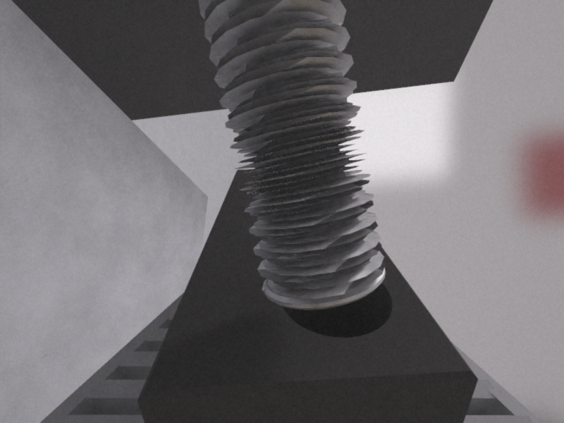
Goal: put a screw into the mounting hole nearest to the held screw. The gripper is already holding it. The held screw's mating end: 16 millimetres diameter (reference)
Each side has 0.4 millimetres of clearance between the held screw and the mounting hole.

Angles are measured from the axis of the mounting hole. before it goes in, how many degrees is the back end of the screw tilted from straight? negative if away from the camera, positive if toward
-12°
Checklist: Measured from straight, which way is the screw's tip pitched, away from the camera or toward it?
The tip is pitched 12° toward the camera.
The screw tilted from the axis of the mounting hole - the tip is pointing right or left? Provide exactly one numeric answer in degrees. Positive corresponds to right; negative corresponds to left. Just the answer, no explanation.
13
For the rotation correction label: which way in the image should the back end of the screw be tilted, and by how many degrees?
Right, 13°
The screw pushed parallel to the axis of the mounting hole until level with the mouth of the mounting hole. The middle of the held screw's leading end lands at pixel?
(321, 317)
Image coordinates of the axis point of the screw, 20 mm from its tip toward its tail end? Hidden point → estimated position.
(293, 122)
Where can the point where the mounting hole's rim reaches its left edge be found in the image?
(280, 288)
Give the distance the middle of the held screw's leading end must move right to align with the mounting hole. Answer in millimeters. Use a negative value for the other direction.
2
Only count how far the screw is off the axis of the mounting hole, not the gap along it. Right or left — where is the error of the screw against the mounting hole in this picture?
Left
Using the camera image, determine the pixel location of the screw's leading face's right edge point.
(381, 272)
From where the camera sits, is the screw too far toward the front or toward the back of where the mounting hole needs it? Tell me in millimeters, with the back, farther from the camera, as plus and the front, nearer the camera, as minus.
-5 mm
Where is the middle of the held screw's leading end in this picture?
(323, 279)
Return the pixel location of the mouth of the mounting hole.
(334, 293)
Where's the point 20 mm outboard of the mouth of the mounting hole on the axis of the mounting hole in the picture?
(342, 165)
